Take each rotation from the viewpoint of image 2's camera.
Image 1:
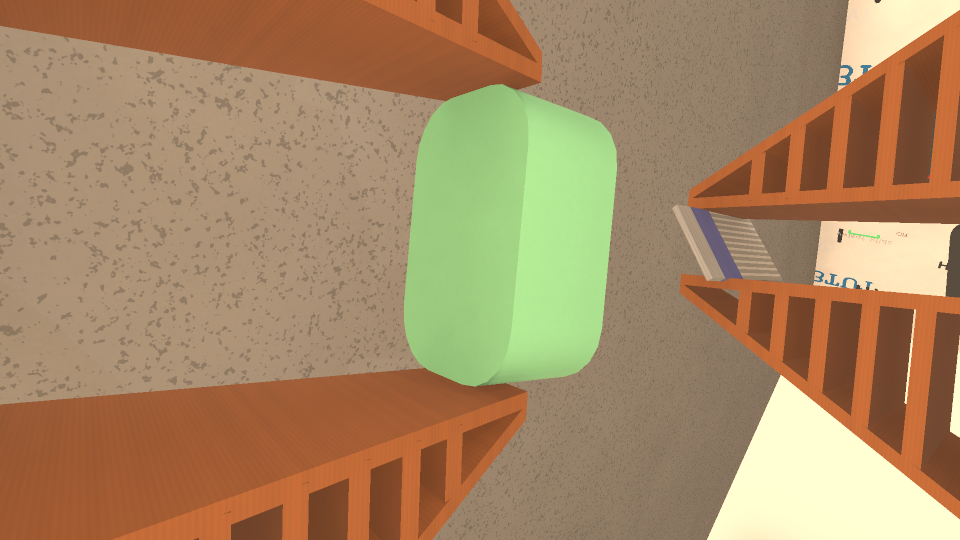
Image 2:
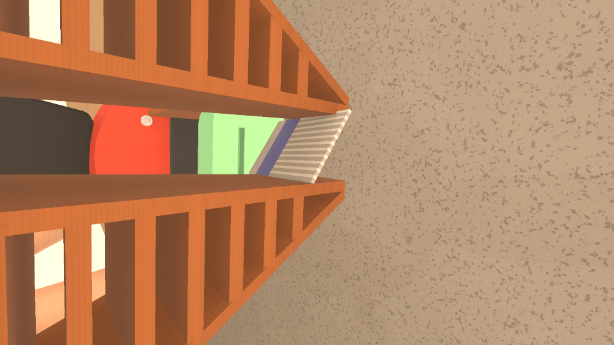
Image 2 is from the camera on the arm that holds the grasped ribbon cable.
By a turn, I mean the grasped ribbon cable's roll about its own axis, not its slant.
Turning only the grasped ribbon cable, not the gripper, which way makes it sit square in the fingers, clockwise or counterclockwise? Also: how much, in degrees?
Counterclockwise, 31.4 degrees

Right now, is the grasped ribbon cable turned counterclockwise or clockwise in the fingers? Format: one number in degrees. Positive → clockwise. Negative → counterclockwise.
31.4
